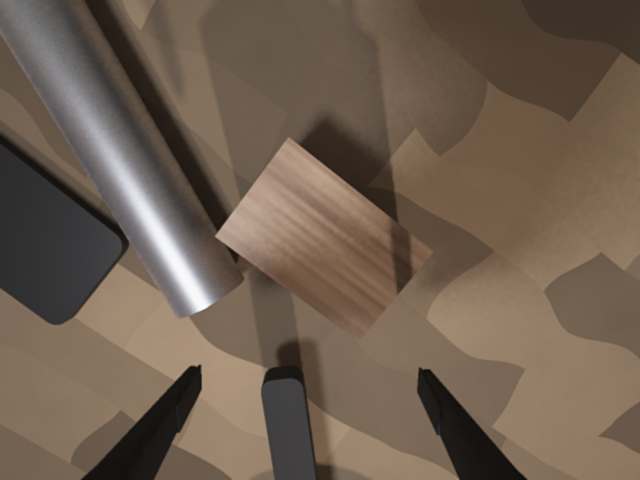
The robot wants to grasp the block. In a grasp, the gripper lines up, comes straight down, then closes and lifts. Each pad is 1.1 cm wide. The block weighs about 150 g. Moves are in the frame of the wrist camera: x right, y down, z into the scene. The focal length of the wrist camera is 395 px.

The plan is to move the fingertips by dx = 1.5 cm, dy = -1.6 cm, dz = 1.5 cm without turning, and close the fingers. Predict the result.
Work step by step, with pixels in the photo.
Open fingertips: [247, 326] and [443, 329]
Their height above the table: 6.5 cm
Way in: clear.
The fingers overlap it by 0.3 cm from their tips.
They meet a corner or a slope.
That's too steep for friction to hold.
Answer: It slips out as the fingers close.
